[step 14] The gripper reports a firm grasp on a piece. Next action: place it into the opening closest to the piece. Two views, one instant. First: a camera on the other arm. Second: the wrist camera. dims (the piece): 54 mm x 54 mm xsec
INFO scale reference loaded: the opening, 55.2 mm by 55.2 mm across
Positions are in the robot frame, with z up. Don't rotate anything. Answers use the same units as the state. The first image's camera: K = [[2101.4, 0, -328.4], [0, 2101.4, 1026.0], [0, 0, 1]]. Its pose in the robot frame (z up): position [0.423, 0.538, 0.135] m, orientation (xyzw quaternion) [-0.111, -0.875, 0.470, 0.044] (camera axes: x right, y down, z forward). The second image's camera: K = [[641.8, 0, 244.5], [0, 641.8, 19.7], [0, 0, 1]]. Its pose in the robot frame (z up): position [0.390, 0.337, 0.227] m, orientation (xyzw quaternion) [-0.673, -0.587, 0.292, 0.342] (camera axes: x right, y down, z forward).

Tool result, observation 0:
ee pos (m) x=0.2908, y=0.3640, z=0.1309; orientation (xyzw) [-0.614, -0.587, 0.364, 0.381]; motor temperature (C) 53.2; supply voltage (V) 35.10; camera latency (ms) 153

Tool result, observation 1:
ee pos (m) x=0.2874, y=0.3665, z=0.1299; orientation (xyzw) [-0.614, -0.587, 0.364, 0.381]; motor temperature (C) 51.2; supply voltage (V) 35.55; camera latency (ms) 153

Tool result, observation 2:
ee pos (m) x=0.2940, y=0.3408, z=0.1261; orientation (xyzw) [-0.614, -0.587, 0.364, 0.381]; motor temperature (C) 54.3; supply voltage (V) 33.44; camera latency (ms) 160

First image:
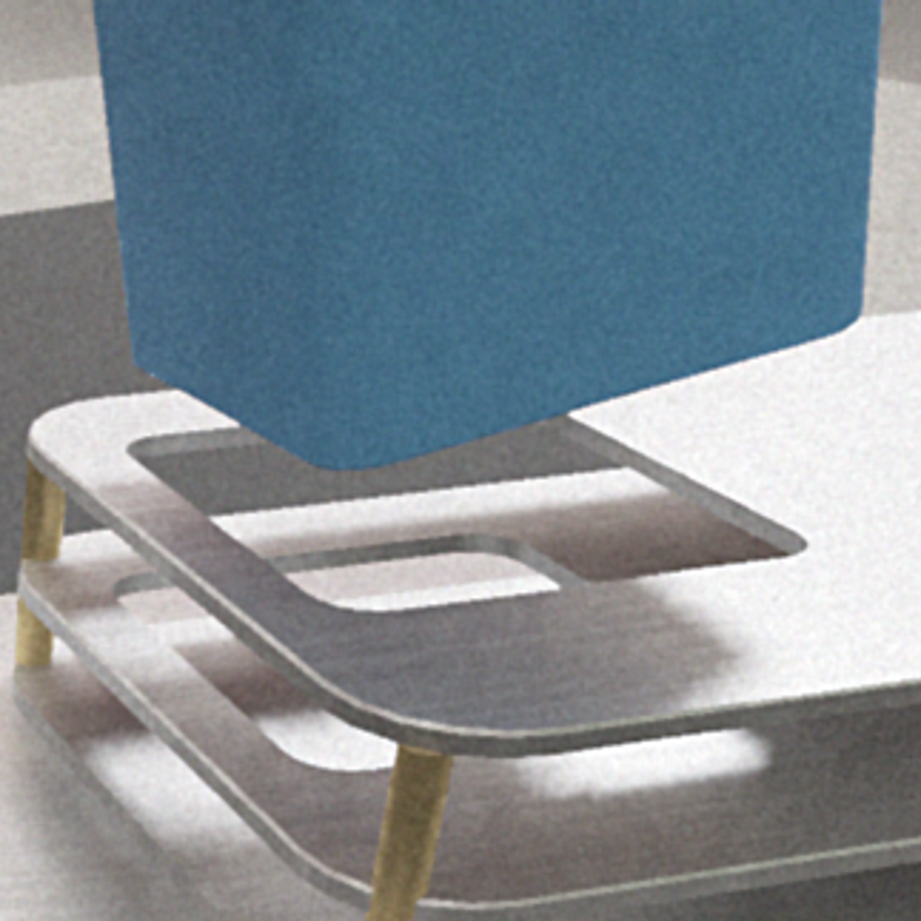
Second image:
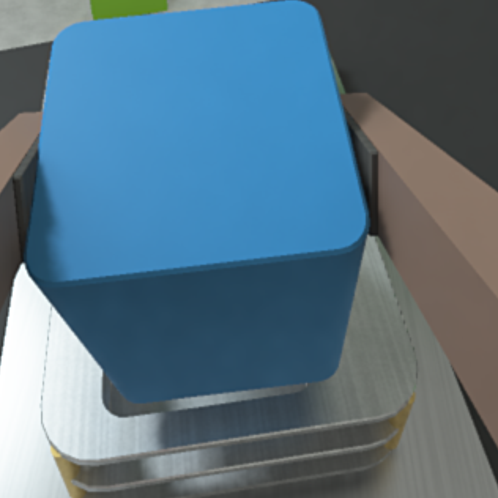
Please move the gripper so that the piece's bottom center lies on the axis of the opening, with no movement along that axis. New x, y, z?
x=0.2895, y=0.3353, z=0.1261

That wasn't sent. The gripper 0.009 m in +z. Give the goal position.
x=0.2940, y=0.3408, z=0.1351

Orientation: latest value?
[-0.614, -0.587, 0.364, 0.381]

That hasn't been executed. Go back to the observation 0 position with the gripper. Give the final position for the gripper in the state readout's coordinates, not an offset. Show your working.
Now at x=0.2940, y=0.3408, z=0.1261
Move by x=-0.0032, y=0.0232, z=0.0048
x: 0.2940 - 0.0032 = 0.2908
y: 0.3408 + 0.0232 = 0.3640
z: 0.1261 + 0.0048 = 0.1309
=> x=0.2908, y=0.3640, z=0.1309
